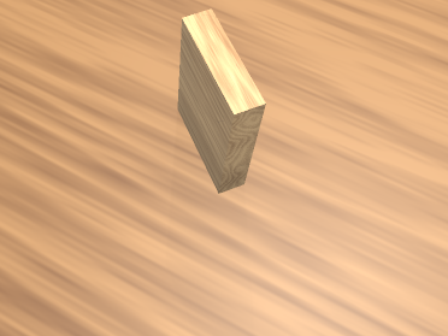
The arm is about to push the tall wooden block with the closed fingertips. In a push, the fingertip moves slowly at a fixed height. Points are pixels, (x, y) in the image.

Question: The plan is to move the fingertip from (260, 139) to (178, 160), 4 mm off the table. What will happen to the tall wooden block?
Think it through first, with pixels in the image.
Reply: In the image, it goes mostly left.
The center of mass is at (215, 106). Projected to the push's height, it's at (210, 141).
The push's line passes below the center of mass.
Pushing left, below the center of mass, turns it clockwise.
Answer: It slides, and turns clockwise by about 50° (seen from above).
